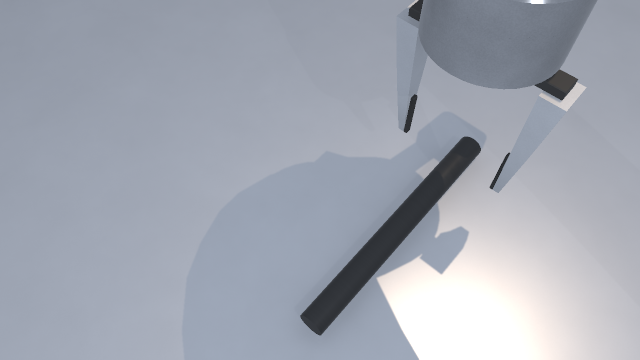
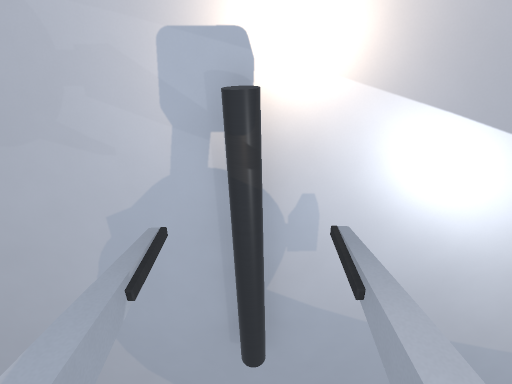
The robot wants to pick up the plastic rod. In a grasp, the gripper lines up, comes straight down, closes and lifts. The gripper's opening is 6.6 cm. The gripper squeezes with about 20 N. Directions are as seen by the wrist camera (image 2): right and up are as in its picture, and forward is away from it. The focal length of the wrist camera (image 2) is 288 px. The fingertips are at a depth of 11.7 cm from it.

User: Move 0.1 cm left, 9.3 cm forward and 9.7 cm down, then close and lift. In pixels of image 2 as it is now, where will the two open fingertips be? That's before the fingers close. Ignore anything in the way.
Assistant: (204, 347) and (295, 347)

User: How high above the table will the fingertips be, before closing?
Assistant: 0.8 cm

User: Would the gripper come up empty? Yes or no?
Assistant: No
